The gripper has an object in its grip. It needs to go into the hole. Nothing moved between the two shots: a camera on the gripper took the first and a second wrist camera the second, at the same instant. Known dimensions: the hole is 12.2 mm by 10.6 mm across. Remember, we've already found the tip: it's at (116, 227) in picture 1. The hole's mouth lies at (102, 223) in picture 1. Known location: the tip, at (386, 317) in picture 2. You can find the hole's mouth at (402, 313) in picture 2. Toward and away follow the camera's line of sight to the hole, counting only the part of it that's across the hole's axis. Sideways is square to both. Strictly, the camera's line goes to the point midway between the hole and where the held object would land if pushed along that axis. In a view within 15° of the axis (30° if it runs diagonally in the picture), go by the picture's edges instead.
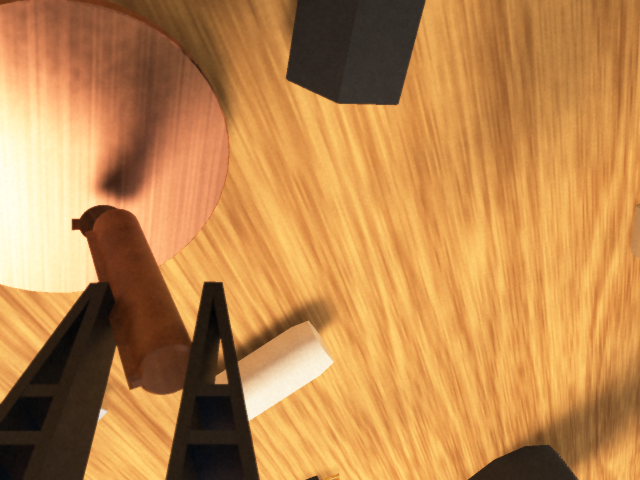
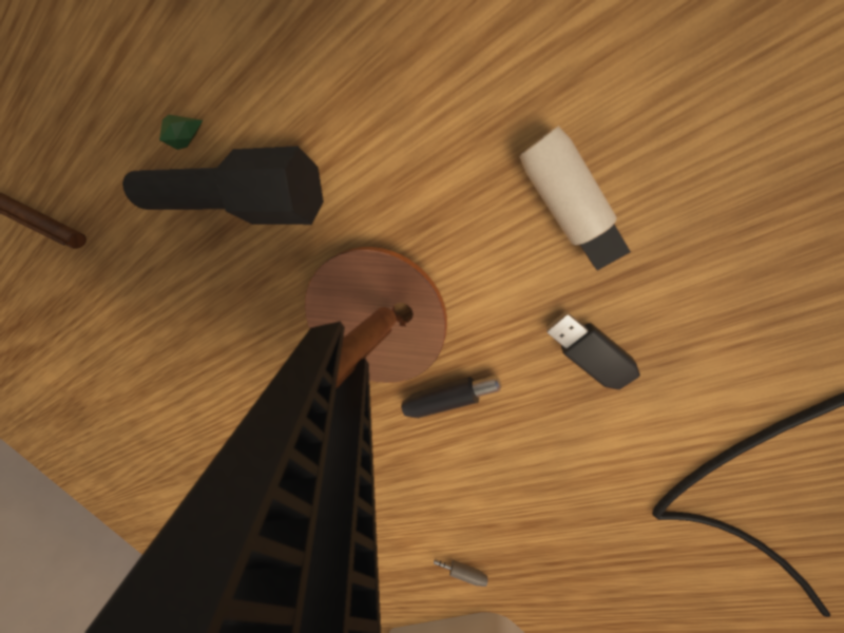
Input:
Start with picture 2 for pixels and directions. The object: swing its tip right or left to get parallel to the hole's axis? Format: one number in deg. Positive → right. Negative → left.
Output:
-7
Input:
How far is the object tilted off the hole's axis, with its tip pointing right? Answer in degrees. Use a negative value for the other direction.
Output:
7
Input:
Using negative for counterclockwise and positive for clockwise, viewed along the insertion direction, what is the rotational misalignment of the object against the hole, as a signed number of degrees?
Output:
-15°
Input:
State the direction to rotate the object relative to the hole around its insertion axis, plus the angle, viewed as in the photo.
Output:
clockwise, 15°
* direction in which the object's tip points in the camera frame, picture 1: [-0.41, -0.46, 0.78]
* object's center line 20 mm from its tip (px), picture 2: (364, 336)
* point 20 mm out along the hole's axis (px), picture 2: (389, 334)
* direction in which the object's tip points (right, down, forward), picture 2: [0.33, -0.38, 0.86]
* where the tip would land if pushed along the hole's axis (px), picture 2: (392, 308)
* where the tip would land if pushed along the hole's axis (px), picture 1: (111, 206)
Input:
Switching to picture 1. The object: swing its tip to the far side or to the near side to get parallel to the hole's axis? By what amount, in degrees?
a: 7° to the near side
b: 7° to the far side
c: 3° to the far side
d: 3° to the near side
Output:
a
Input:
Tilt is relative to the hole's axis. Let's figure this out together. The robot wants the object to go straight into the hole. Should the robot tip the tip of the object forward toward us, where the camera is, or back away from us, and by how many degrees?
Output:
Forward toward us, 7 degrees.
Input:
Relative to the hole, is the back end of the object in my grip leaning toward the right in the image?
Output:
Yes
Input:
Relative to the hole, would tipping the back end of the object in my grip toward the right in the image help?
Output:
No
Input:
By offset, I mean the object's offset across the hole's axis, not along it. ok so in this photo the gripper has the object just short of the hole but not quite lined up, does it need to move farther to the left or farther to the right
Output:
farther to the left
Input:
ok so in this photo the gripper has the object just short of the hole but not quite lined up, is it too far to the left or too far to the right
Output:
too far to the right
